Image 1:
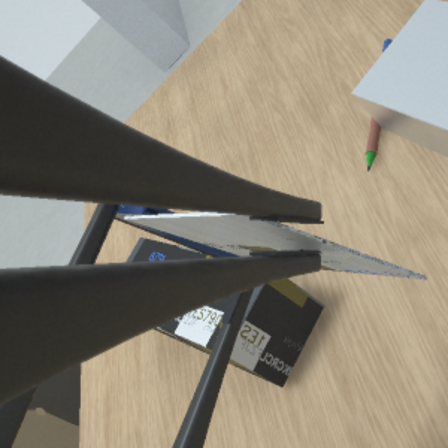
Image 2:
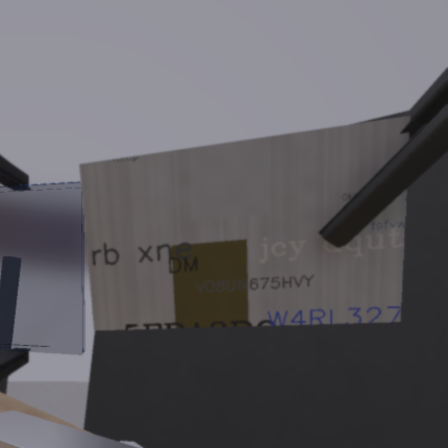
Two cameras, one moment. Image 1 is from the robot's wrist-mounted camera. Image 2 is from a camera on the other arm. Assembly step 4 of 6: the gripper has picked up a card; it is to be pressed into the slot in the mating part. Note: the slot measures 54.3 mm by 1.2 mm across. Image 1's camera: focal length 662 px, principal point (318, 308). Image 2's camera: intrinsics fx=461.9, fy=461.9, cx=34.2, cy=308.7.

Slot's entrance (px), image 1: (218, 237)
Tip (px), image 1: (200, 241)
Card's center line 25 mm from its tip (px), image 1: (232, 243)
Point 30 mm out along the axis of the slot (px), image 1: (263, 241)
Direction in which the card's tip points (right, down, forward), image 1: [-0.54, -0.10, 0.83]
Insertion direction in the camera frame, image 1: [-0.60, -0.13, 0.79]
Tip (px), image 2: (86, 250)
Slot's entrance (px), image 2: (83, 270)
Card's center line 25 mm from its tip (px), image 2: (166, 243)
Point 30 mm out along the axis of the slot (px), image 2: (176, 270)
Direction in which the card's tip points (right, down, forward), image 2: [-0.95, 0.04, 0.32]
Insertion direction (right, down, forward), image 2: [-0.95, -0.03, 0.31]
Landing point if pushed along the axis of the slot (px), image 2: (80, 250)
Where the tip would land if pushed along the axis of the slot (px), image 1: (197, 241)

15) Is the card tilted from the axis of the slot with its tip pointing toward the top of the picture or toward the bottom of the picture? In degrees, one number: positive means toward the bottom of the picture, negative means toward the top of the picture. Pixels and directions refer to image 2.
4.1

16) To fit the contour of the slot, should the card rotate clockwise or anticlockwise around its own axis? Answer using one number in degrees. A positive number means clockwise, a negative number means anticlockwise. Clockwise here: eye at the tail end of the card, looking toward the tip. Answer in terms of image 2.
3.2

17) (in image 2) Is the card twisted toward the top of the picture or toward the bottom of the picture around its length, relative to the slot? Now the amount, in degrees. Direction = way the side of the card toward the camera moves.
Down, 3.2°

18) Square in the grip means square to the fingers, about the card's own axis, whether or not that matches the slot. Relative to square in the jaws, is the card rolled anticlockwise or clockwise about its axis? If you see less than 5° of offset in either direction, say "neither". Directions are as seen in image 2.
Clockwise

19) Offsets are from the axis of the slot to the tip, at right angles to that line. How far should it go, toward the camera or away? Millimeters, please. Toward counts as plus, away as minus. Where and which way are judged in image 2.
-4.5 mm

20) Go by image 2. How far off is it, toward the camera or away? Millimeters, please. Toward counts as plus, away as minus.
+4.5 mm

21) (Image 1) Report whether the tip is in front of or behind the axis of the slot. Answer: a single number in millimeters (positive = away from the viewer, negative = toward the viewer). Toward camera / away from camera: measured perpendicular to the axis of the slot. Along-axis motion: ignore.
-7.8

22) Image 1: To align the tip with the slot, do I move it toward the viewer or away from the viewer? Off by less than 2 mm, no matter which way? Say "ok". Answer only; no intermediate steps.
Away
